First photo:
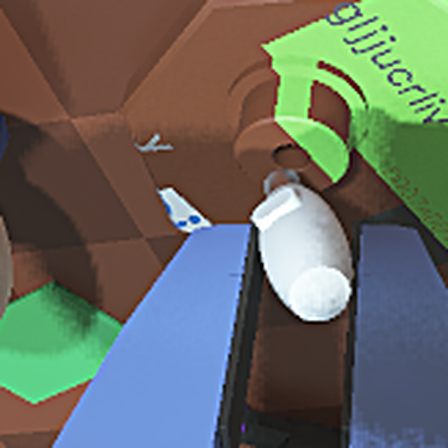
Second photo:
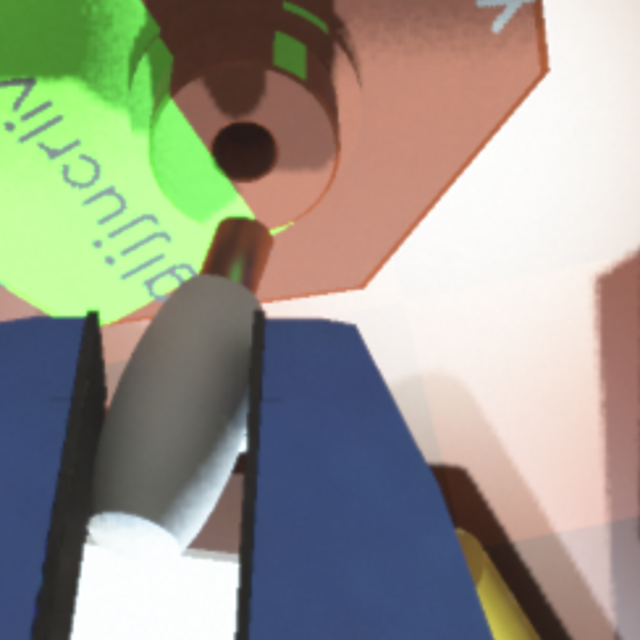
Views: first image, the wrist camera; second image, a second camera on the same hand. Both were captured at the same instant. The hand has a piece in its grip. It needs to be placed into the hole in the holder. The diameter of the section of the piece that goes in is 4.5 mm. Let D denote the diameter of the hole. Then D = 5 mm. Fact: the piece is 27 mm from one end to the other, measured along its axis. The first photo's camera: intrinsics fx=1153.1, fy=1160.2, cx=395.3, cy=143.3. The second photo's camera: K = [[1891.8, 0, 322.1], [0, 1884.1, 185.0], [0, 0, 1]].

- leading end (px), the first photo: (282, 185)
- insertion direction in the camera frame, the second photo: [-0.02, -0.44, 0.90]
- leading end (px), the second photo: (245, 233)
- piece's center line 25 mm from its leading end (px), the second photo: (141, 517)
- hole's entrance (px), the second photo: (244, 151)
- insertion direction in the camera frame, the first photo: [0.04, -0.74, 0.68]
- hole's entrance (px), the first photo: (291, 158)
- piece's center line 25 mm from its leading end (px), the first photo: (317, 286)
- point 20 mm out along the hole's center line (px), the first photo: (274, 285)
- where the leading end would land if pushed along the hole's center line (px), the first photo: (288, 140)
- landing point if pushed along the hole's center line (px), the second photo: (247, 190)
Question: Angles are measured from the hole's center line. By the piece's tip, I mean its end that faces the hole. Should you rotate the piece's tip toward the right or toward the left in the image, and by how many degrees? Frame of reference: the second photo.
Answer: Toward the left, 14°
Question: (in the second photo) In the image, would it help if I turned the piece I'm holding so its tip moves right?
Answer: No
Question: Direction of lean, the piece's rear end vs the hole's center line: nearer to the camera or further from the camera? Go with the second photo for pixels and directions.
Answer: further
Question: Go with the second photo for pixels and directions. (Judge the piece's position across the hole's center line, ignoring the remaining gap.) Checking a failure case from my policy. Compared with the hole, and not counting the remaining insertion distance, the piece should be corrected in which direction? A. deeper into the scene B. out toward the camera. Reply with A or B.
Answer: B
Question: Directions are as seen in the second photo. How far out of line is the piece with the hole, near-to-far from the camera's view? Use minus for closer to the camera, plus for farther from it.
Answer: +3.4 mm
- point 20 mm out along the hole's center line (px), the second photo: (239, 275)
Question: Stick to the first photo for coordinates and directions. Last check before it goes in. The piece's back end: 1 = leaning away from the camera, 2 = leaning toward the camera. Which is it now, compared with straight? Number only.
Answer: 2
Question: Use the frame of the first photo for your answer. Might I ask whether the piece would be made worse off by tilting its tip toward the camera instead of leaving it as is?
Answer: No
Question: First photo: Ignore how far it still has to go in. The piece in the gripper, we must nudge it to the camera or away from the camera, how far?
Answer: Away from the camera, 3.3 mm.
